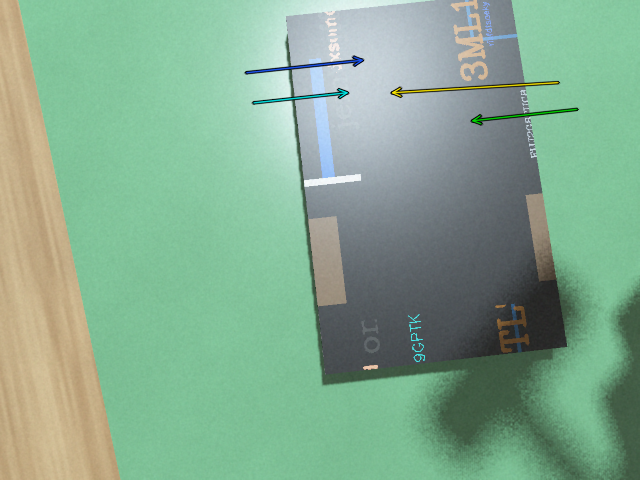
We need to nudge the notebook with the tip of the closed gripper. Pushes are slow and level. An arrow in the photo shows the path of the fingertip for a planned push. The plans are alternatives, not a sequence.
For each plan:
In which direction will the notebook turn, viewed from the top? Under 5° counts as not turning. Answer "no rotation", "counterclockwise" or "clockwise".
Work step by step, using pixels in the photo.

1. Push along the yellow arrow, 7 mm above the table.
Center of mass: [418, 179]
Path: [558, 82] to [392, 92]
Looking along the push, its line passes 39 mm right of the center of mass.
Pushing on the right turns it counterclockwise.
Answer: counterclockwise

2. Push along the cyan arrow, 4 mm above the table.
Center of mass: [418, 179]
Path: [253, 102] to [347, 92]
Looking along the push, its line passes 43 mm left of the center of mass.
Pushing on the left turns it clockwise.
Answer: clockwise

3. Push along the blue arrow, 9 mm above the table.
Center of mass: [418, 179]
Path: [246, 72] to [362, 60]
Looking along the push, its line passes 55 mm left of the center of mass.
Pushing on the left turns it clockwise.
Answer: clockwise
